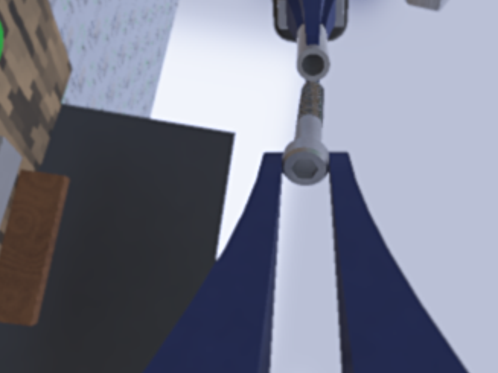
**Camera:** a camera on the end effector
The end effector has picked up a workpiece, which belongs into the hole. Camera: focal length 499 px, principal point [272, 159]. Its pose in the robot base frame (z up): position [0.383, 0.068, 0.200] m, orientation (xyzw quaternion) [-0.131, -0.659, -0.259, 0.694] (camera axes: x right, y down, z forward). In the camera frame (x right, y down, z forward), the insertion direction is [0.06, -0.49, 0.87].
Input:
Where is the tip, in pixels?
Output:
[312, 90]

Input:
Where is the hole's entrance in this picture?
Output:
[313, 65]

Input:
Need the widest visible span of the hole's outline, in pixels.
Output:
23 px

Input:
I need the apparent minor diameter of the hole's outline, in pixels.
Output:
22 px

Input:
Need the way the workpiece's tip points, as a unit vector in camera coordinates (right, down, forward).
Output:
[0.11, -0.57, 0.81]

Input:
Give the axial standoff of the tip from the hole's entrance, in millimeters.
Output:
27 mm

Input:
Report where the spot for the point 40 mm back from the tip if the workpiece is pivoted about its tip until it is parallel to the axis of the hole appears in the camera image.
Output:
[314, 147]

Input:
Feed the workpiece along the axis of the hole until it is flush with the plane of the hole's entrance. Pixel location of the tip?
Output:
[311, 64]

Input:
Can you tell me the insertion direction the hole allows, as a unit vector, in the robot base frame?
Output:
[-1.00, 0.04, 0.06]

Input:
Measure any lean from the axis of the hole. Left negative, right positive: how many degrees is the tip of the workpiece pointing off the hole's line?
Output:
3.6°

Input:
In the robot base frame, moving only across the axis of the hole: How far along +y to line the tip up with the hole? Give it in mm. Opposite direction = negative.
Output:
0

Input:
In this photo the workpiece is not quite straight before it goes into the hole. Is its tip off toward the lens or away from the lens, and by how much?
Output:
Toward the lens, 5.3°

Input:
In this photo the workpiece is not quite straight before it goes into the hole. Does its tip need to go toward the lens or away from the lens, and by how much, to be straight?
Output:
Away from the lens, 5.3°

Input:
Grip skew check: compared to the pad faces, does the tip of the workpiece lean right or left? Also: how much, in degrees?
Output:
Right, 3.3°

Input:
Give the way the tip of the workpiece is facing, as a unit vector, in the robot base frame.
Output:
[-0.99, -0.07, 0.10]

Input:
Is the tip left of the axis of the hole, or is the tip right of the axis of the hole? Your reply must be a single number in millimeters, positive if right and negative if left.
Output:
0

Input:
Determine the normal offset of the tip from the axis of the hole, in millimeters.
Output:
0 mm
